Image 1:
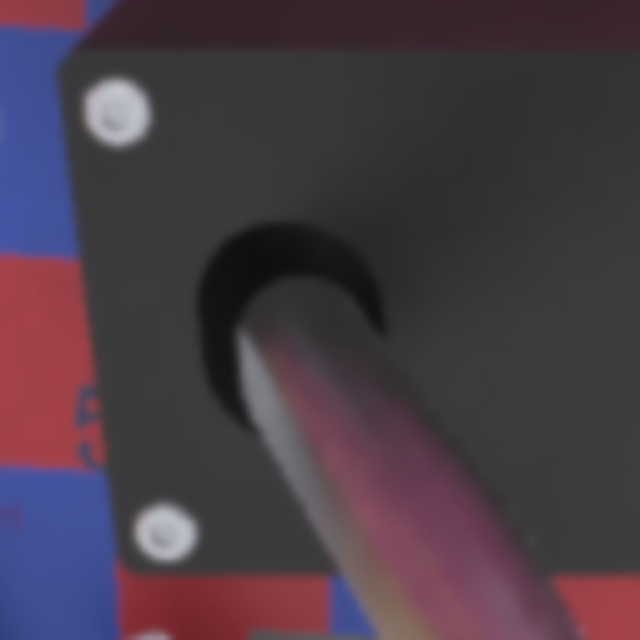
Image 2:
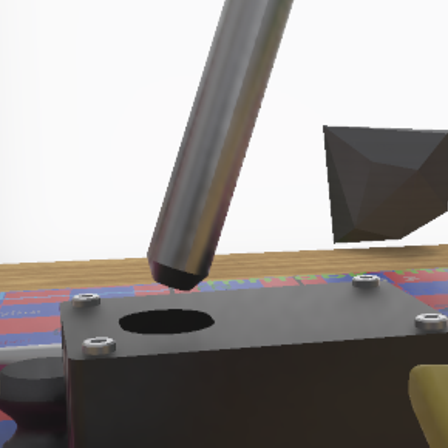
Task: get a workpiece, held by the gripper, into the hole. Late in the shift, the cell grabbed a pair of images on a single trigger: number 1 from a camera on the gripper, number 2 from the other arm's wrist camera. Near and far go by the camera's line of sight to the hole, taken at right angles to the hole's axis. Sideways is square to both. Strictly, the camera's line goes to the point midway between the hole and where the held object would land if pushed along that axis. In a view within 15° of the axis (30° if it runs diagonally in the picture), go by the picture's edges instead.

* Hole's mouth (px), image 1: [292, 335]
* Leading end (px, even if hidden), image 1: [295, 348]
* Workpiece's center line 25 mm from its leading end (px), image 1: [354, 438]
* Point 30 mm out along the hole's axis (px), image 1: [242, 453]
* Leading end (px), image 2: [170, 284]
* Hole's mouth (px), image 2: [166, 321]
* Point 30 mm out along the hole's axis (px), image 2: [158, 165]
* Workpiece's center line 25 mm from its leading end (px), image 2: [209, 159]
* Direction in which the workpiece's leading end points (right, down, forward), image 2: [-0.30, 0.95, 0.09]
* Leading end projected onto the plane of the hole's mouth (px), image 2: [172, 319]
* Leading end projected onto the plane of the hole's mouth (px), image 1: [305, 324]
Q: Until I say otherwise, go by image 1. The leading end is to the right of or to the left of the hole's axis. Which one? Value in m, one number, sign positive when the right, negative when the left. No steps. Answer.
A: 0.0007
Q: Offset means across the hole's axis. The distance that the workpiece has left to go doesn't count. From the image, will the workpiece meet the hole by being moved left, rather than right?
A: Yes
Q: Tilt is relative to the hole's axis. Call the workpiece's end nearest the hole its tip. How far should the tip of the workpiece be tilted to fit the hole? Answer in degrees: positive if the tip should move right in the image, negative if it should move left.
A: +17.4°
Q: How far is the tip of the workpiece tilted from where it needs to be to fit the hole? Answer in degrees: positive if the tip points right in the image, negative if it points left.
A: -17.4°
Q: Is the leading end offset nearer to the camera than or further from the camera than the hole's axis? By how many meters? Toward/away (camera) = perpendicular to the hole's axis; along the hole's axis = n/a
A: 0.0016 m nearer
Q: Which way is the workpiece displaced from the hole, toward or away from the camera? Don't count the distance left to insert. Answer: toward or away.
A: toward
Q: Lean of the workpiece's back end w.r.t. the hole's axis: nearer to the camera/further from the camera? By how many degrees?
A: 9.9° nearer
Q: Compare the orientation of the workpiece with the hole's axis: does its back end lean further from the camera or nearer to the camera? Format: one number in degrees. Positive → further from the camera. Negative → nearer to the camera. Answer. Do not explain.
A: -9.9
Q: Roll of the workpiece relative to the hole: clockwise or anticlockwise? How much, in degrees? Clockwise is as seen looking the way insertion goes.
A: 1.7° anticlockwise
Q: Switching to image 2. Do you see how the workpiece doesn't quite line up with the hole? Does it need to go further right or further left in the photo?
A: It needs to go further left.
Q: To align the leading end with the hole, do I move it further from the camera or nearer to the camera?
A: Nearer
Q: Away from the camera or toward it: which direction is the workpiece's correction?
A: Toward the camera.
